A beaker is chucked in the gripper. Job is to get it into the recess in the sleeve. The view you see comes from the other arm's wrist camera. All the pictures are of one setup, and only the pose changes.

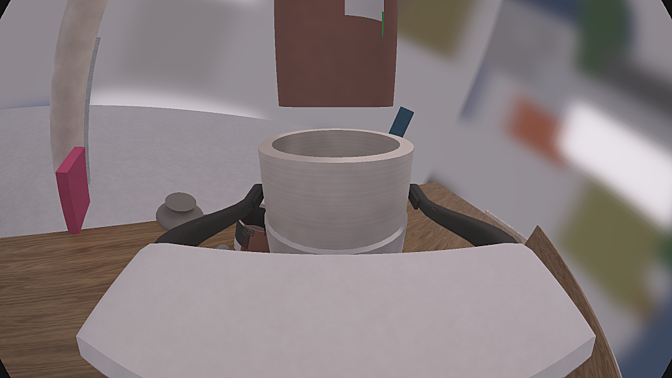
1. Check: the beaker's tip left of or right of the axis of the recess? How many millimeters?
0 mm
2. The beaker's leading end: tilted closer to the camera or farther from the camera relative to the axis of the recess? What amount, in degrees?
0°
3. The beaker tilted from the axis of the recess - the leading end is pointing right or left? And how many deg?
0°
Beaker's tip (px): (336, 103)
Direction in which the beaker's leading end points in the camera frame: [0.00, 0.92, 0.40]
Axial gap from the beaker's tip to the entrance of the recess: 17 mm

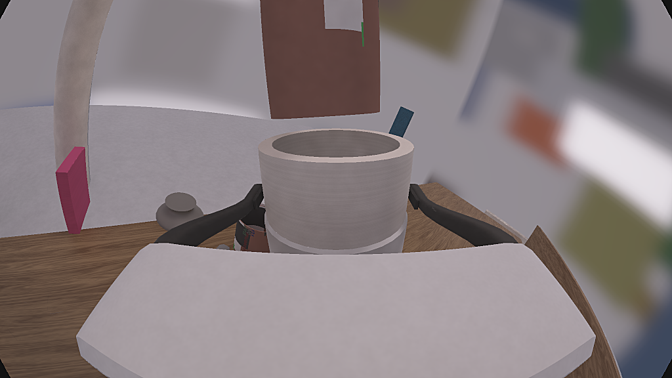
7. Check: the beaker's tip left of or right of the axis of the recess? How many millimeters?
Left, 5 mm
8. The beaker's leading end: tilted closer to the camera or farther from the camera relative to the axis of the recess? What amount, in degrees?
Closer, 2°
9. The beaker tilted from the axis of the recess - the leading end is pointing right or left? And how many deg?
Right, 3°
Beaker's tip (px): (325, 113)
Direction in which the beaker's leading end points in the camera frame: [0.05, 0.93, 0.37]
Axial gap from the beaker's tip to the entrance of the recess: 13 mm

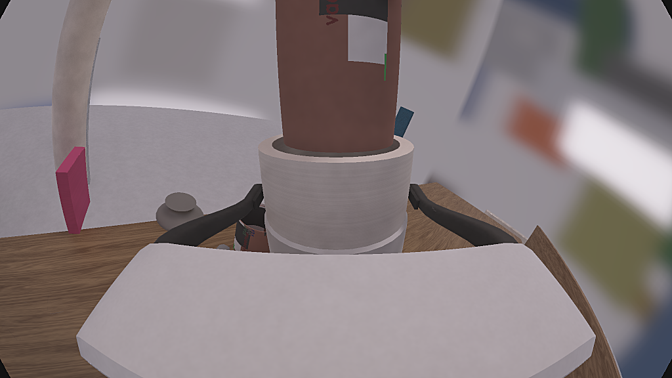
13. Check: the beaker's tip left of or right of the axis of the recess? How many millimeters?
Right, 1 mm
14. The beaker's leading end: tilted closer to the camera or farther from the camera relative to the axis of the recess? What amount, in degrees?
0°
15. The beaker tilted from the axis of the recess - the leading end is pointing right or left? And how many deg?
0°
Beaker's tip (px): (338, 138)
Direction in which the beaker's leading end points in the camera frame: [0.00, 0.92, 0.40]
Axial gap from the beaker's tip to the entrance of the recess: 0 mm

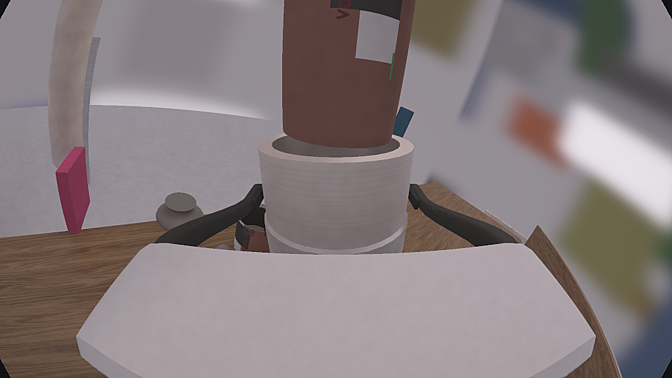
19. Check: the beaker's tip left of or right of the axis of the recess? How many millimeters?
Right, 1 mm
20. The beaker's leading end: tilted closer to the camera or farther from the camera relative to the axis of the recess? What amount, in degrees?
Farther, 6°
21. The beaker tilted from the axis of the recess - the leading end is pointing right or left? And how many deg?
Left, 5°
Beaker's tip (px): (337, 129)
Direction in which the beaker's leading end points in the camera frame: [-0.09, 0.87, 0.49]
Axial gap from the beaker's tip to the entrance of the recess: 5 mm

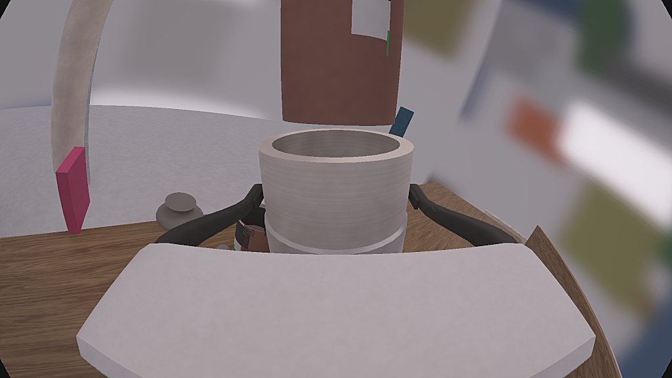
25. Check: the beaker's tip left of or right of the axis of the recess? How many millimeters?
Right, 1 mm
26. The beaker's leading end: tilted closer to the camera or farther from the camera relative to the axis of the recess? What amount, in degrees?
Closer, 2°
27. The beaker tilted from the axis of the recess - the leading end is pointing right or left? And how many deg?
Left, 2°
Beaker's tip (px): (338, 119)
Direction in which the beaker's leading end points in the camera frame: [-0.03, 0.93, 0.38]
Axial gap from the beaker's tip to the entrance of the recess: 10 mm

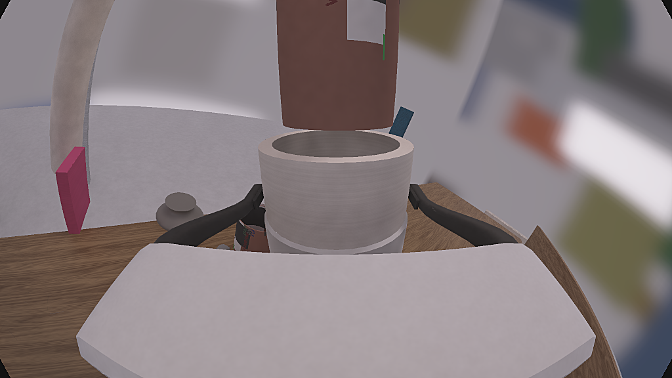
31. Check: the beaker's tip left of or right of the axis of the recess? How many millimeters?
Right, 1 mm
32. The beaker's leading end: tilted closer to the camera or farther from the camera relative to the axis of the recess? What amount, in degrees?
0°
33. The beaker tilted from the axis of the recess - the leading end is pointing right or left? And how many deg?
0°
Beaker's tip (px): (337, 121)
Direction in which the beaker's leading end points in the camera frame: [0.00, 0.92, 0.40]
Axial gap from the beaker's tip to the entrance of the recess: 9 mm

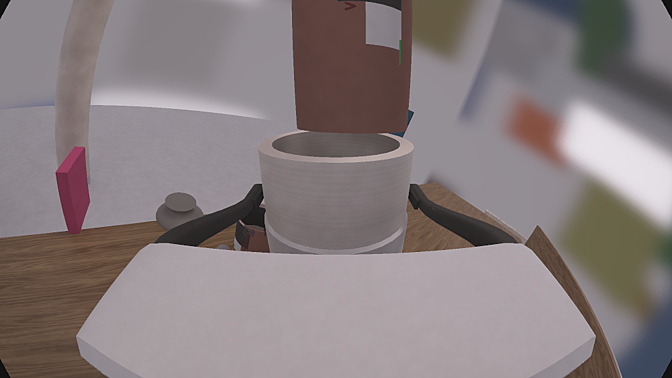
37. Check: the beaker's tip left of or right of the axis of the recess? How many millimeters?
Right, 8 mm
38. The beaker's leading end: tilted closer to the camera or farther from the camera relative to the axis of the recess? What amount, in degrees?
Closer, 3°
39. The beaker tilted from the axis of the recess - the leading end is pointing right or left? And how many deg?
0°
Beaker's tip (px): (351, 126)
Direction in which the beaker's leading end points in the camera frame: [0.00, 0.93, 0.36]
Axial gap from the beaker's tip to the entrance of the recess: 6 mm
